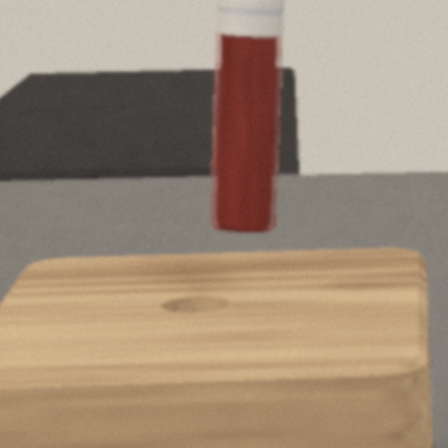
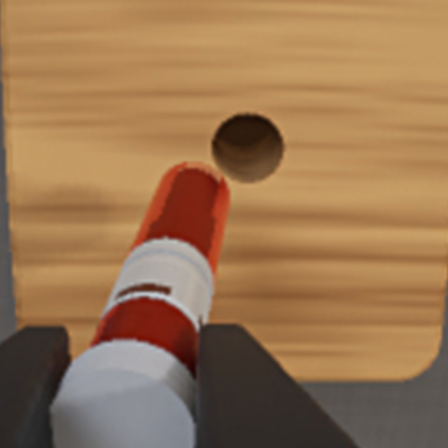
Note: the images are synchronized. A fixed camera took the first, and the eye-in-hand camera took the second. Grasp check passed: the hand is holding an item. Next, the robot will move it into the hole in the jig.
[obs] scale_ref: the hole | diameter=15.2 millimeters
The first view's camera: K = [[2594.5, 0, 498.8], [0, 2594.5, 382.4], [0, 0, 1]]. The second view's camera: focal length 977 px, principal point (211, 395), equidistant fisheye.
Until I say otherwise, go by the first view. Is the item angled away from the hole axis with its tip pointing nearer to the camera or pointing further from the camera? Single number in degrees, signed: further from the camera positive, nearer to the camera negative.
-3.6
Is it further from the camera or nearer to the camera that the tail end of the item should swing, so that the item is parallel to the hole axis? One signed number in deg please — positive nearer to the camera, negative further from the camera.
3.6
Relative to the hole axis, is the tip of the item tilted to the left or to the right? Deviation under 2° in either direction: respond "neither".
Left
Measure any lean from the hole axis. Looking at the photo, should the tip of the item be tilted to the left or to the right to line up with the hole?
To the right.
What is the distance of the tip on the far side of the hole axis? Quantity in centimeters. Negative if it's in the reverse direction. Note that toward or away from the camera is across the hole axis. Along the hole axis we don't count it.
0.54
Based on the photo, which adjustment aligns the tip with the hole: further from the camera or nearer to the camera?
Nearer
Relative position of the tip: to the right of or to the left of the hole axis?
Right
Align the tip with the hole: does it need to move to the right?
No
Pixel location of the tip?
(243, 228)
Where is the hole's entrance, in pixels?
(195, 304)
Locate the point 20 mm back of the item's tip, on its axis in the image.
(246, 138)
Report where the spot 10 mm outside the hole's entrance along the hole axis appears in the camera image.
(192, 260)
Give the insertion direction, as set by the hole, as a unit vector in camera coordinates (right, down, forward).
[0.03, 0.96, 0.26]
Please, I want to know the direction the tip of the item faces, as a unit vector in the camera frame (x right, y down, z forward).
[-0.05, 0.98, 0.19]
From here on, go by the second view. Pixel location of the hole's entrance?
(247, 148)
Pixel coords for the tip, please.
(193, 195)
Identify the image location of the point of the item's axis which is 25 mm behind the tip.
(179, 240)
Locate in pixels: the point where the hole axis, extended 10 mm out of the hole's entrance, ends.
(249, 158)
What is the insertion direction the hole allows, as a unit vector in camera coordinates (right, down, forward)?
[0.00, -0.44, 0.90]
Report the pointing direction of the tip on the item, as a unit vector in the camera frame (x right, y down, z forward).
[0.08, -0.50, 0.86]
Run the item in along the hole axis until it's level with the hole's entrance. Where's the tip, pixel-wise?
(194, 177)
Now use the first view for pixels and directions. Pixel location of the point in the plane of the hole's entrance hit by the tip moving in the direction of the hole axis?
(246, 296)
